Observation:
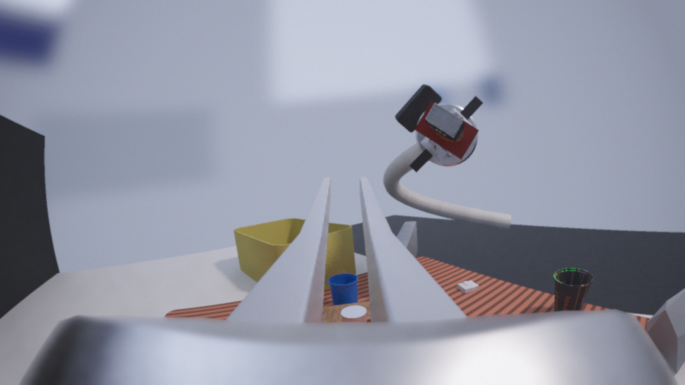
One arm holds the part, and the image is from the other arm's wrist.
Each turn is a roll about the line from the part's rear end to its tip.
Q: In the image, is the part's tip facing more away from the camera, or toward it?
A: Toward

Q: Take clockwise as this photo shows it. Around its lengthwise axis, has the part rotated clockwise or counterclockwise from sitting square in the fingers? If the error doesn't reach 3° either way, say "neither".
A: Counterclockwise

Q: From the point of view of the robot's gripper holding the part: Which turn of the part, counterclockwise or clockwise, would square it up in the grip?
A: Counterclockwise

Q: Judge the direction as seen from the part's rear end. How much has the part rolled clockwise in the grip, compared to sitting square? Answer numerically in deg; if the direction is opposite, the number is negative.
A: 13

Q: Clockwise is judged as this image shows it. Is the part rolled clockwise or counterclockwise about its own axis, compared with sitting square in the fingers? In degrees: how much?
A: Counterclockwise, 13°
